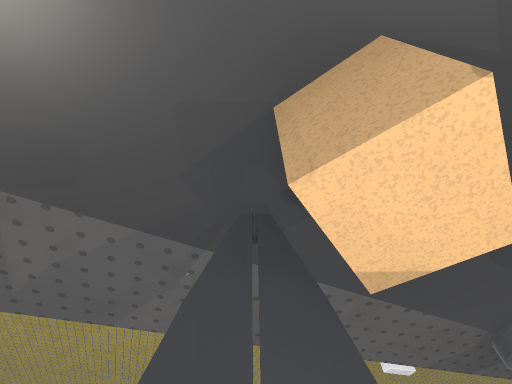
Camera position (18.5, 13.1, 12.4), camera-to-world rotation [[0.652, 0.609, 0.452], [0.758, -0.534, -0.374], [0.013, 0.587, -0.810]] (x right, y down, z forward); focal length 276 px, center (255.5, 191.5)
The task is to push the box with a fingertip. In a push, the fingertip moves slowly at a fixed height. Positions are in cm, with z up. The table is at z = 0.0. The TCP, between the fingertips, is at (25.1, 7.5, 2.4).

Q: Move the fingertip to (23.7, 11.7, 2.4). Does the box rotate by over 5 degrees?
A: Yes

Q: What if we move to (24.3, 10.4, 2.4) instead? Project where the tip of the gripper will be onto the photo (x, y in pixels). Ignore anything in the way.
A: (294, 172)

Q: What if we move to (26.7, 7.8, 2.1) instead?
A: (278, 227)

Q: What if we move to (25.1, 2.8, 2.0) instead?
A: (190, 254)

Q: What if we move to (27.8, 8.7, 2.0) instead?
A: (307, 229)
